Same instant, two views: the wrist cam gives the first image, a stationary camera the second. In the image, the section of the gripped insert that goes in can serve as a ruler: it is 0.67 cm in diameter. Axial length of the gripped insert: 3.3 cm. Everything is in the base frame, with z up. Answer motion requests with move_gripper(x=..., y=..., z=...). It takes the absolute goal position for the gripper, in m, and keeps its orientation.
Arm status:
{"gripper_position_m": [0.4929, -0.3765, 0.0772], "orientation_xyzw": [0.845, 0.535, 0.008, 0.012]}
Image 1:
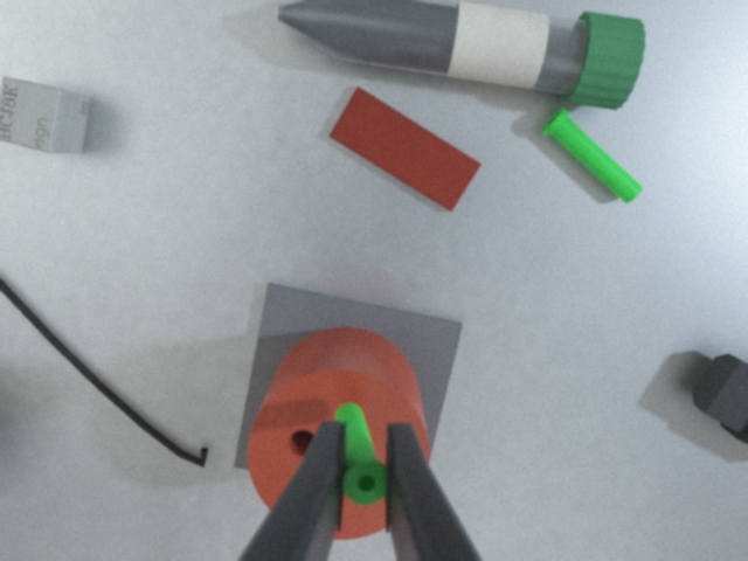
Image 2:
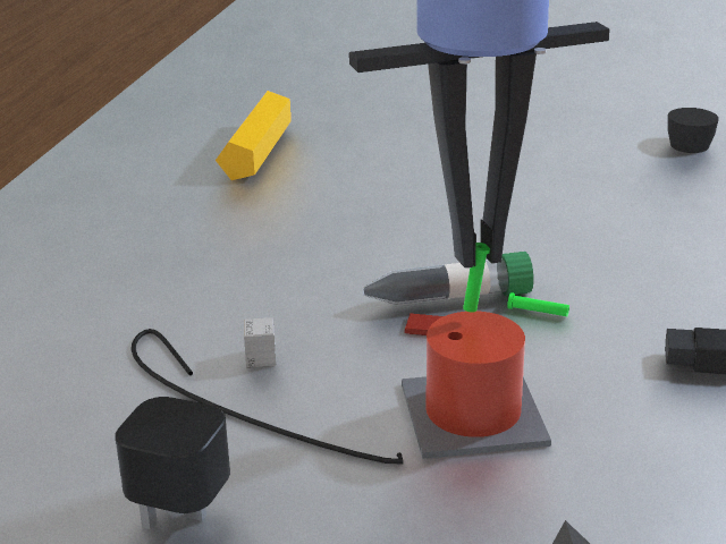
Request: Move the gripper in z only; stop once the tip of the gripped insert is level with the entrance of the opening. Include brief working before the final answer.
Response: Now at [0.4929, -0.3765, 0.0772]
Move by [0.0000, 0.0000, -0.0067]
x: 0.4929 + 0.0000 = 0.4929
y: -0.3765 + 0.0000 = -0.3765
z: 0.0772 - 0.0067 = 0.0705
Final answer: move_gripper(x=0.4929, y=-0.3765, z=0.0705)
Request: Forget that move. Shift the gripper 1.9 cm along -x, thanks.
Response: move_gripper(x=0.4739, y=-0.3765, z=0.0772)
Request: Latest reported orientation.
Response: [0.845, 0.535, 0.008, 0.012]
